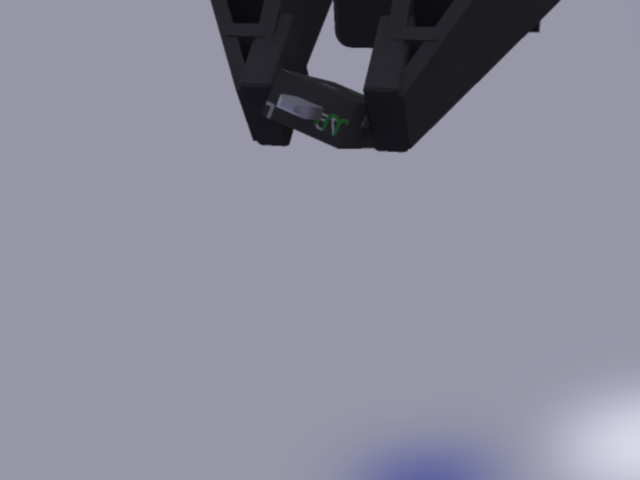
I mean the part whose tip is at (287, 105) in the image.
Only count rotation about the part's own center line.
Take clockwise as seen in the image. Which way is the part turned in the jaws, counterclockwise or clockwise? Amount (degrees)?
clockwise, 20°
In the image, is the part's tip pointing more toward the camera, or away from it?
toward
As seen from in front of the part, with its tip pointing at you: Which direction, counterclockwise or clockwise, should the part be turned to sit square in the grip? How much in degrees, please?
counterclockwise, 20°
